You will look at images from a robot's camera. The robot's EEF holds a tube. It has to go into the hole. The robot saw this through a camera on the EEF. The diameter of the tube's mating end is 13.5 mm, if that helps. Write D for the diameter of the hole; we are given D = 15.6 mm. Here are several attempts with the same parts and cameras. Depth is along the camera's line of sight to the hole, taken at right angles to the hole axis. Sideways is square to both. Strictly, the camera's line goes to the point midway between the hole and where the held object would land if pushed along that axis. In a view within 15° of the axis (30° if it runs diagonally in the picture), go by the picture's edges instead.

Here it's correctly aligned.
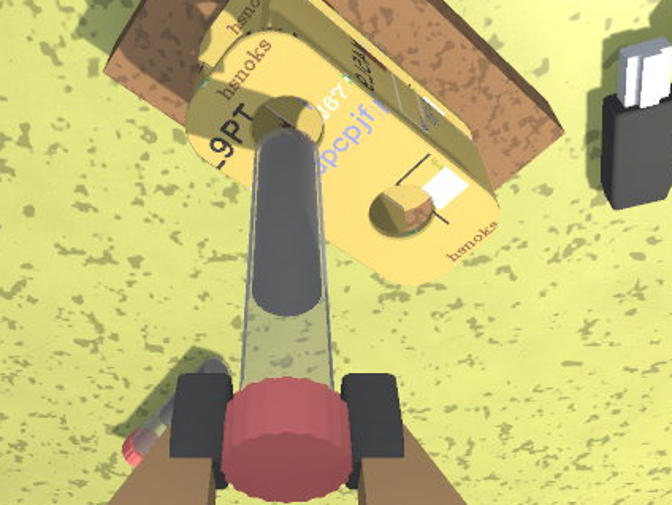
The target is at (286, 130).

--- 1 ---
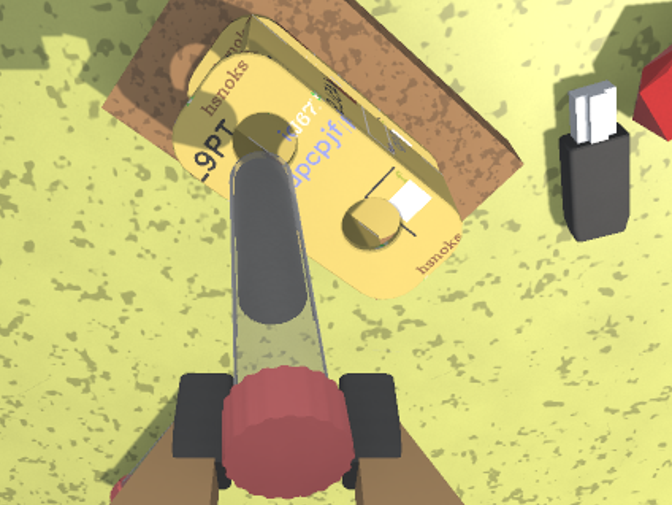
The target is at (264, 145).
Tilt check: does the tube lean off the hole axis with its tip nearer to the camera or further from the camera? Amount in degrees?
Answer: Nearer, 2°

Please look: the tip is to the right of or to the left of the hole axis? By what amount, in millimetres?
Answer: Left, 0.1 mm

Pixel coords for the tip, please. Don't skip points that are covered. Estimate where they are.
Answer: (261, 178)

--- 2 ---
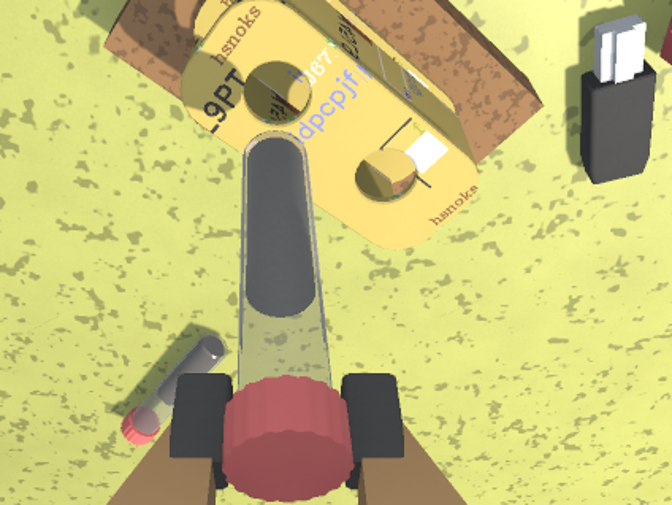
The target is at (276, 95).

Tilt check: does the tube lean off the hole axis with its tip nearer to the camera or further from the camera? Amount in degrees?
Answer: 0°

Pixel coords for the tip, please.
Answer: (275, 157)

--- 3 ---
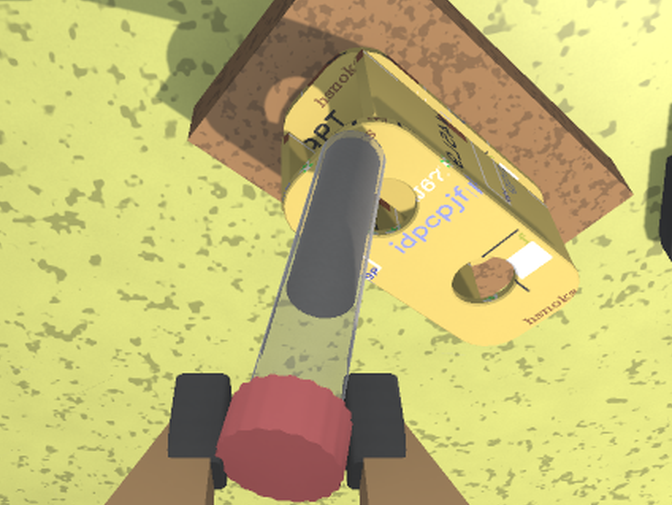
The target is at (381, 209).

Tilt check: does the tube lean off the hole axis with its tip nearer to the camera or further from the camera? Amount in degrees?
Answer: Further, 2°

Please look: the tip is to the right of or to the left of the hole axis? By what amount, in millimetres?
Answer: Left, 4.4 mm

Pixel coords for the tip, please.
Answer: (353, 157)

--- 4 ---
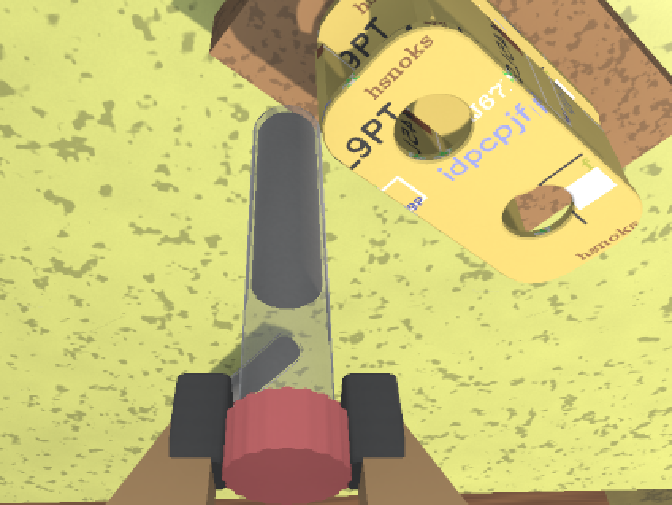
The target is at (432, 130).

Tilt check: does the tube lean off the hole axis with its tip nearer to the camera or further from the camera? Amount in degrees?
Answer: 0°

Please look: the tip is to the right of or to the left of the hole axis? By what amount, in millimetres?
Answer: Left, 28.8 mm

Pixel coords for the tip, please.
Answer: (286, 131)

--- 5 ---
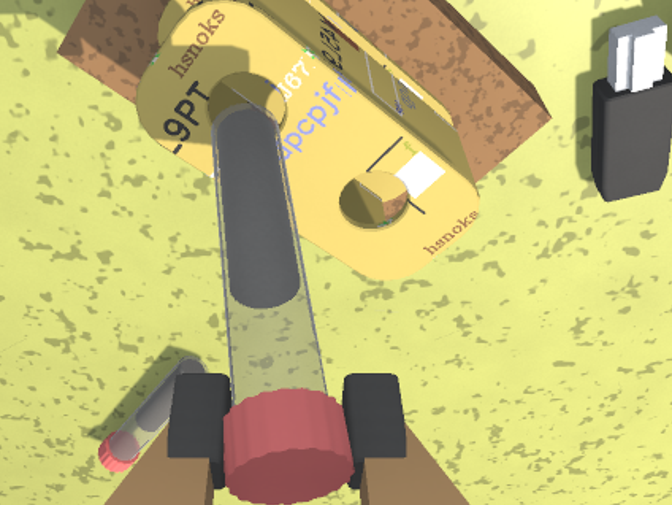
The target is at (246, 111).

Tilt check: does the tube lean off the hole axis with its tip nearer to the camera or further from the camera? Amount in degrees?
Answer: Nearer, 5°

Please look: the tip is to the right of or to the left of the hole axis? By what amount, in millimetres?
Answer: 0.0 mm

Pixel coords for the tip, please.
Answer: (244, 129)

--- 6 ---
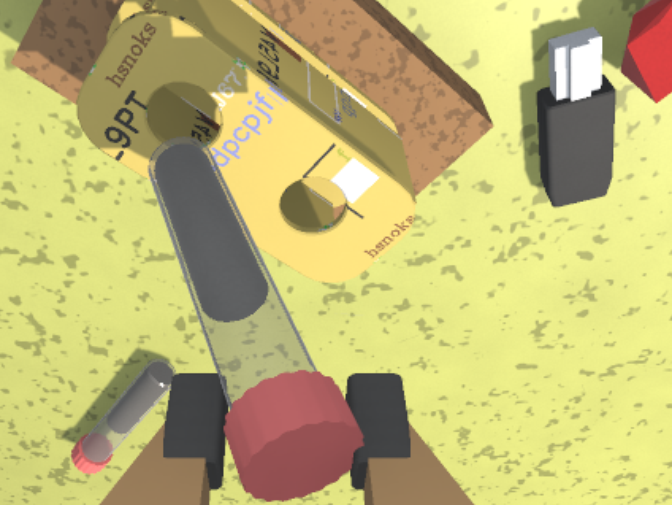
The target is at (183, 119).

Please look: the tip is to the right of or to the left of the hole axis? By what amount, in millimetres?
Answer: Right, 1.3 mm

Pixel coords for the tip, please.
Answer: (180, 164)

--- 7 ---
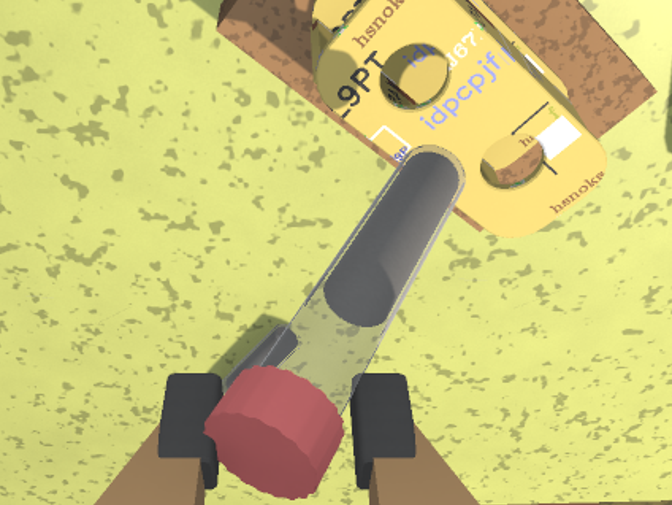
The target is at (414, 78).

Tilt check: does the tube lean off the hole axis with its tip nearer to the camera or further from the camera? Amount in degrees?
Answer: Further, 11°

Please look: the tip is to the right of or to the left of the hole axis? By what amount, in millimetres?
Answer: Left, 1.5 mm

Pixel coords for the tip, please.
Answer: (433, 173)
